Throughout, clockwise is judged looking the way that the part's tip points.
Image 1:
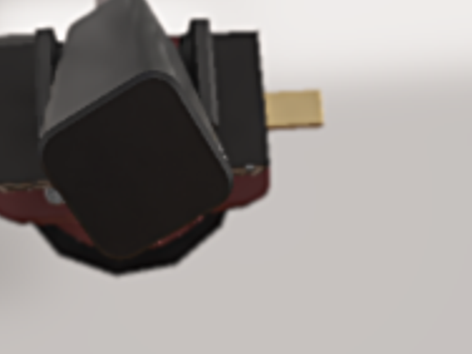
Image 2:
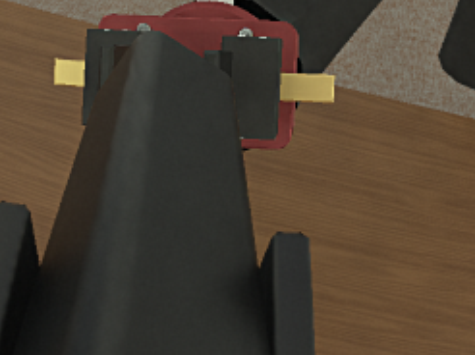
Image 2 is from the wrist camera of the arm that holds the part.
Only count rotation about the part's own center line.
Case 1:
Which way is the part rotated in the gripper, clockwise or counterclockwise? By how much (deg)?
clockwise, 28°
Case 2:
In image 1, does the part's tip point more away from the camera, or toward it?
toward
